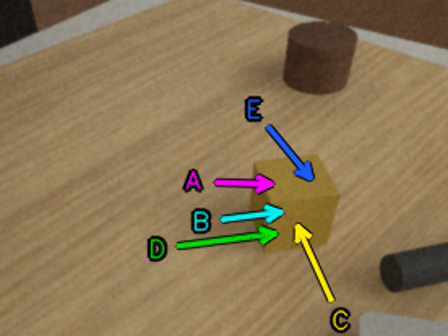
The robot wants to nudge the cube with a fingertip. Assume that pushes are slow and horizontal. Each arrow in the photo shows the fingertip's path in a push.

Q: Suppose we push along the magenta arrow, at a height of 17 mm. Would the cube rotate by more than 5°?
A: Yes

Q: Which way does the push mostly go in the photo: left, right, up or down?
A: right

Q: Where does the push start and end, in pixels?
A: From [216, 182] to [270, 184]
